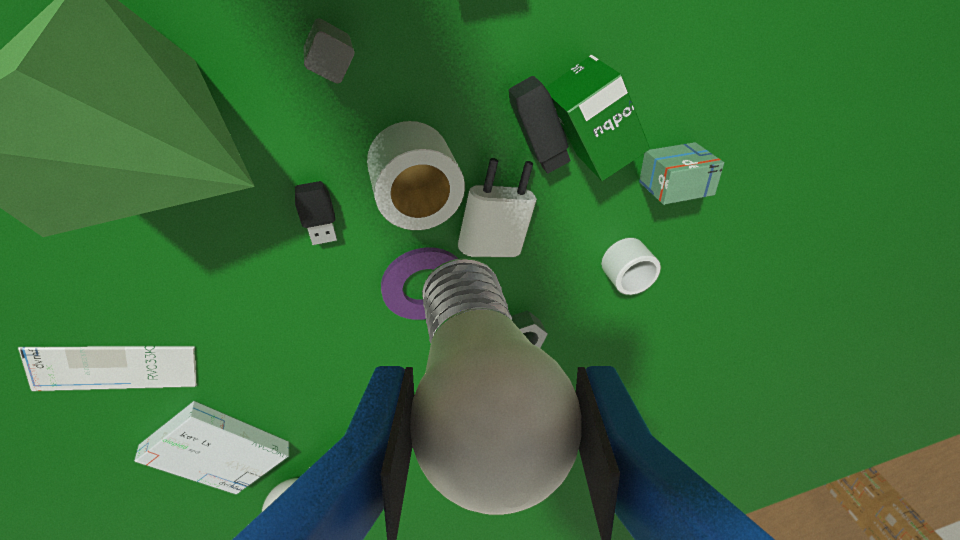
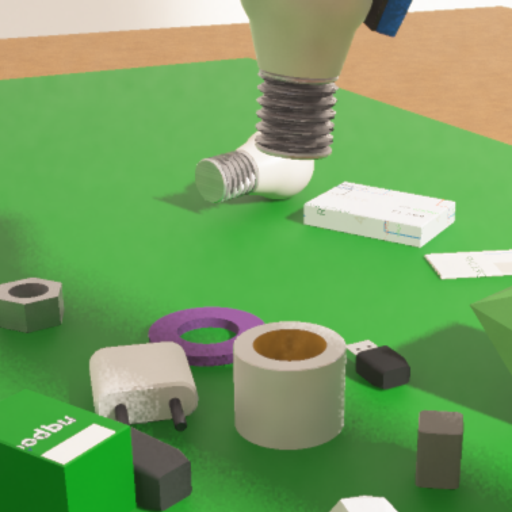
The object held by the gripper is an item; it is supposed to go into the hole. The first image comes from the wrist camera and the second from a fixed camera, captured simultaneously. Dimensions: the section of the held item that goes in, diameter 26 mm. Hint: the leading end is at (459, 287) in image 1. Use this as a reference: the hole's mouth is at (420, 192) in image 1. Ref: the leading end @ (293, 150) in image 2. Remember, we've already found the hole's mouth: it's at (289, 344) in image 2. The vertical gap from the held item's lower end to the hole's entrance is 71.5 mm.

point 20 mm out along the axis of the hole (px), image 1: (429, 215)
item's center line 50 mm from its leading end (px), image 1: (492, 409)
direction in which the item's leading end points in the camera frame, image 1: [-0.20, -0.60, 0.78]
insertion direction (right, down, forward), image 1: [-0.27, -0.59, 0.76]
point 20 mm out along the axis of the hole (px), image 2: (290, 292)
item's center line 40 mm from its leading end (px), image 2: (302, 24)
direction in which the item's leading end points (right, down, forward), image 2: [-0.11, 0.92, 0.39]
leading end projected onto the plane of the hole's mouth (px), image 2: (292, 347)
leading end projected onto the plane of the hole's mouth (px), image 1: (420, 186)

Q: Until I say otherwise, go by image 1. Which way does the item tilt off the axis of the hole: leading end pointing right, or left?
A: right

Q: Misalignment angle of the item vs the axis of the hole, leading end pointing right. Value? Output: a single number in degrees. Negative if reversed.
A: +4.0

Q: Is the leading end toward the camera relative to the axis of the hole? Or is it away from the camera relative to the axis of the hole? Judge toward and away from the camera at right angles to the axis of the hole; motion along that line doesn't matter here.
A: toward

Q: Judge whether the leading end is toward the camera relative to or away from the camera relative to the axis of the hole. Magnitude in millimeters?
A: toward, 3 mm

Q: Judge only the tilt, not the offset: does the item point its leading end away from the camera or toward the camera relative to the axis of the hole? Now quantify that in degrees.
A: away, 1.3 degrees

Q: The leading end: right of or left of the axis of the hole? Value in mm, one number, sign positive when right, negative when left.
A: +1

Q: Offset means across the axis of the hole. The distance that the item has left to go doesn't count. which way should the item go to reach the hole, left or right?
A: left

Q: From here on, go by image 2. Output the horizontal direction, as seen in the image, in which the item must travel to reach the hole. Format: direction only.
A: left

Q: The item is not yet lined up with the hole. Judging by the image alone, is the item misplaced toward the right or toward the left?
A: Toward the right
